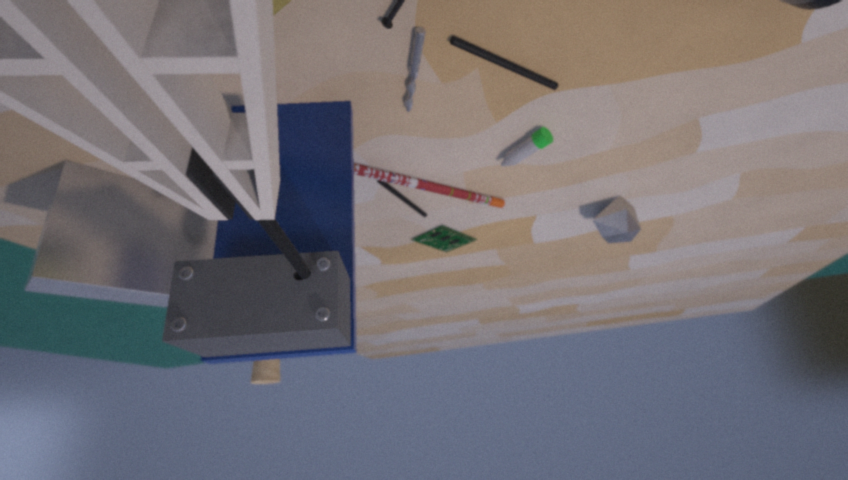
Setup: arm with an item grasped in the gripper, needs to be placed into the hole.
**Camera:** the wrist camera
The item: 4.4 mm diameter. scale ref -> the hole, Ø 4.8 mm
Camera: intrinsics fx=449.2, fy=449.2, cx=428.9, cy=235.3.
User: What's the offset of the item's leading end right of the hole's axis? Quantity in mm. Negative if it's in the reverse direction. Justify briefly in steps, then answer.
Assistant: Tip at [305, 273], hole at [299, 274]
Gap along the axis ≈ 0.2 mm
Pushed straight in, it lands at [305, 274]
Its miss has a component of 6.2 px right
Scale that way ≈ 2.64 px/mm
Offset = 6.2 / 2.64 = 2.3 mm
Answer: +2.3
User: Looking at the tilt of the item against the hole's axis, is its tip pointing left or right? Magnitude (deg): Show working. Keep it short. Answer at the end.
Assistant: Tip at [305, 273]
30 mm back along its center line: [281, 241]
If it were straight, that would be at [284, 243]
The difference has a component of 3.1 px left
At about 3.15 px/mm, that's 3.1 / 3.15 = 1.0 mm
Its back end leans asin(1.0 / 30) = 2° that way, so its tip points right
Answer: 2° right
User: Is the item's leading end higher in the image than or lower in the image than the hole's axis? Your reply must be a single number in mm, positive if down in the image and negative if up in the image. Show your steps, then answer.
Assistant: Tip at [305, 273], hole at [299, 274]
Gap along the axis ≈ 0.2 mm
Pushed straight in, it lands at [305, 274]
Its miss has a component of 0.7 px up in the image
Scale that way ≈ 2.5 px/mm
Offset = 0.7 / 2.5 = 0.3 mm
Answer: -0.3
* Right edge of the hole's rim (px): [305, 274]
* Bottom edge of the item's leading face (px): [304, 279]
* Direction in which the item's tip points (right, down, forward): [0.00, 0.43, 0.91]
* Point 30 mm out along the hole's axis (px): [277, 244]
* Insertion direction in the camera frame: [-0.03, 0.41, 0.91]
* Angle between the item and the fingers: 2°
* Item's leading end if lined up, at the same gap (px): [299, 274]
